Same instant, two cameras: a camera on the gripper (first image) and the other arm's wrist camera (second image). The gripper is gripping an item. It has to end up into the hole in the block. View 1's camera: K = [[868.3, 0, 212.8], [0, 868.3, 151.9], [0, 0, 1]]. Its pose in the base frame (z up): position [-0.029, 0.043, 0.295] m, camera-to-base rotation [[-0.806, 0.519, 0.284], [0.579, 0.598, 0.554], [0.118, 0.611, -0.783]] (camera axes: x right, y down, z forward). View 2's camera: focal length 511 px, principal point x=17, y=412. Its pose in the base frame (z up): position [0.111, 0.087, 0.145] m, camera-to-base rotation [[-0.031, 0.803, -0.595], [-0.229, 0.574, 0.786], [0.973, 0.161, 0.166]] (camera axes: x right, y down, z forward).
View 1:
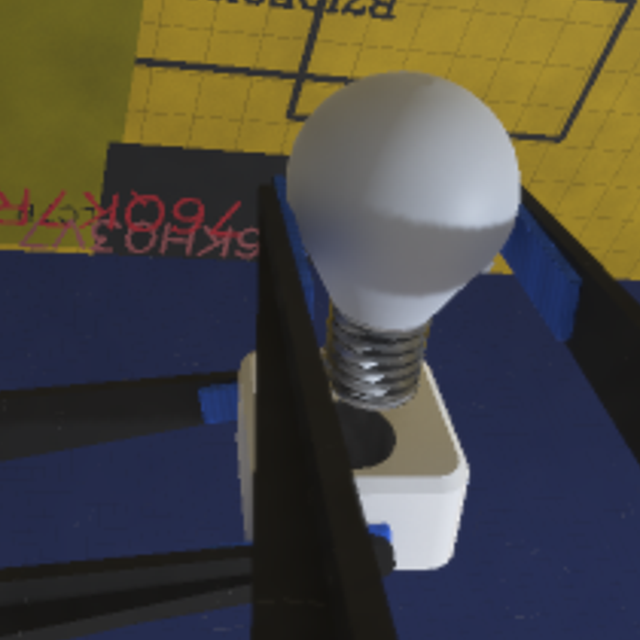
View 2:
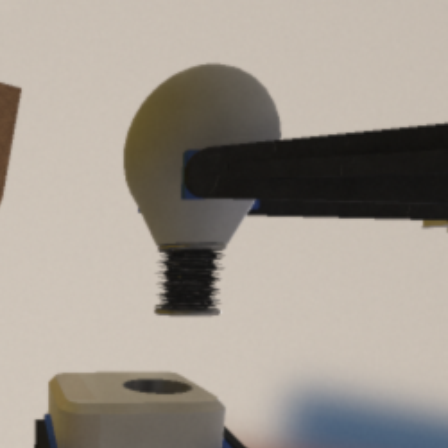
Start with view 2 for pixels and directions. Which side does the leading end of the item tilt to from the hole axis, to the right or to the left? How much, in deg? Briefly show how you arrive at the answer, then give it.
Leading end at x=186, y=314
50 mm back along its center line: x=202, y=95
If it were straight, that would be at x=204, y=93
The difference has a component of 1.9 px to the left
At about 4.6 px/mm, that's 1.9 / 4.6 = 0.4 mm
Its back end leans asin(0.4 / 50) = 0° that way
=> 0°

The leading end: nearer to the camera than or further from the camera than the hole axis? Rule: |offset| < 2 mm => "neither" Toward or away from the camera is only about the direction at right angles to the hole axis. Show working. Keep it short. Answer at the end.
View 2: leading end at x=186, y=314, hole at x=157, y=386
View 1: leading end at x=369, y=378, hole at x=347, y=432
Let g be the gap along the axis, d the offset away from view 2's camera, and s the offset to the right in view 2
s ≈ 6.1 mm
In view 2 it looks 18.7 mm out along the axis: 0.98 g + 0.22 d = 18.7
In view 1 it looks 2.5 mm across the axis (right is positive): 1.0 d - 0.06 s = 2.5
Solving: g = 18.4 mm, d = 2.9 mm
=> further

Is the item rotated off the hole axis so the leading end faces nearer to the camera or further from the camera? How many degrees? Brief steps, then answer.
If it were straight, the item would be seen about 85° from end-on
It's seen about 86° from end-on
Its back end leans 86 - 85 = 1° further from the camera, so its leading end points nearer to the camera
=> nearer, 1°
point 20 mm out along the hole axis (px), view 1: x=358, y=347
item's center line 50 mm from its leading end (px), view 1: x=411, y=112
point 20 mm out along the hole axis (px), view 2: x=162, y=309
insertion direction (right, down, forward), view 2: [0.01, 0.96, 0.27]
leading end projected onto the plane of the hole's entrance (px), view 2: x=180, y=384
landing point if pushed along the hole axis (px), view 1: x=358, y=459

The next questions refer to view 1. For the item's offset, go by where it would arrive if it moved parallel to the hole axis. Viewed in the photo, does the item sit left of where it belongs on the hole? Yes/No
No

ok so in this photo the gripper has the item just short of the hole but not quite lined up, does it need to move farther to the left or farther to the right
farther to the left

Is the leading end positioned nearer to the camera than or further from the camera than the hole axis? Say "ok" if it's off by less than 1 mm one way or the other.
nearer

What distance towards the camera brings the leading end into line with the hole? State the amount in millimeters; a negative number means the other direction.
-6.2
